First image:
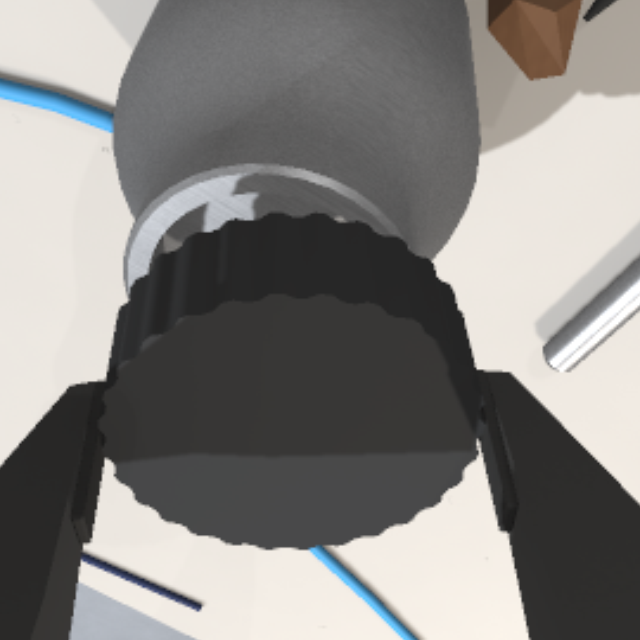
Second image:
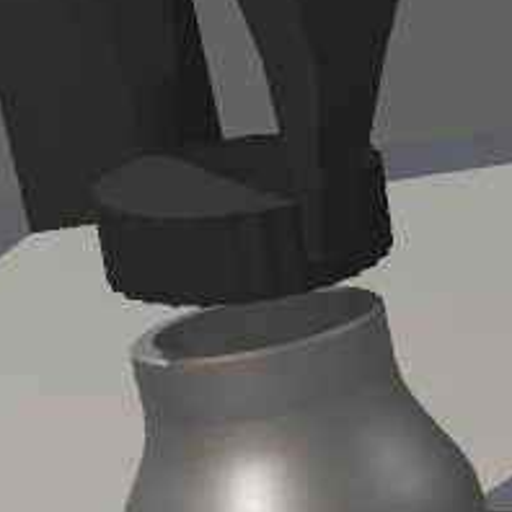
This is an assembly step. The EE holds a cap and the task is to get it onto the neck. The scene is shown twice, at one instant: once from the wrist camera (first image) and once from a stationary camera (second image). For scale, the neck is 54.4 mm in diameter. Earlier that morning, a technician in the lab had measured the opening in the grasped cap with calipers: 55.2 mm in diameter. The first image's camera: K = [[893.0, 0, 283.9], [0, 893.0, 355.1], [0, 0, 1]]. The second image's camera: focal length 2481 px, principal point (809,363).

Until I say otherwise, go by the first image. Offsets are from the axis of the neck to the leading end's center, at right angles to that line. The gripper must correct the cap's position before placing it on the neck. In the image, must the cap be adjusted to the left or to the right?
To the left
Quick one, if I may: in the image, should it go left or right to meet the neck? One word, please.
left
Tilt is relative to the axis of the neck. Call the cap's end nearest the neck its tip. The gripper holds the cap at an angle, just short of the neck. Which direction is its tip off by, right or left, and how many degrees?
Left, 7 degrees
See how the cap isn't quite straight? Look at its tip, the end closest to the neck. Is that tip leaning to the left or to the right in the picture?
Left
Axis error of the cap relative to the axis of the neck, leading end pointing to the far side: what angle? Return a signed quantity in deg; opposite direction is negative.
1
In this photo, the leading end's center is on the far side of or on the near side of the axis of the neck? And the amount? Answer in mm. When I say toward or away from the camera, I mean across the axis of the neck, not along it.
0.0 mm
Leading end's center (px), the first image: (289,357)
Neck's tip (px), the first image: (268,296)
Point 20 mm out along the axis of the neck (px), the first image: (254,374)
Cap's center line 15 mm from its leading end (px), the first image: (291,422)
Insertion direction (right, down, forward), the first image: [0.10, -0.69, 0.71]
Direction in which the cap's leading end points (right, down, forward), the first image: [-0.02, -0.69, 0.72]
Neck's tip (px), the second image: (256,320)
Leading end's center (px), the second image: (251,258)
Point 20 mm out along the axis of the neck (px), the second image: (237,230)
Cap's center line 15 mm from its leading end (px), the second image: (240,190)
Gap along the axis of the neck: 14.6 mm
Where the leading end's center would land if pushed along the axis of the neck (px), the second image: (265,324)
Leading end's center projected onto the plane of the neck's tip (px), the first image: (297,301)
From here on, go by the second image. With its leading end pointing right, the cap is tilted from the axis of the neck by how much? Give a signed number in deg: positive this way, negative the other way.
-3
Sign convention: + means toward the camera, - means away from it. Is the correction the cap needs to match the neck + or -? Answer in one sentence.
The correction is -.
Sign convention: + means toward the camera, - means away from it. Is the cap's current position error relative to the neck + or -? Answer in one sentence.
The error is +.
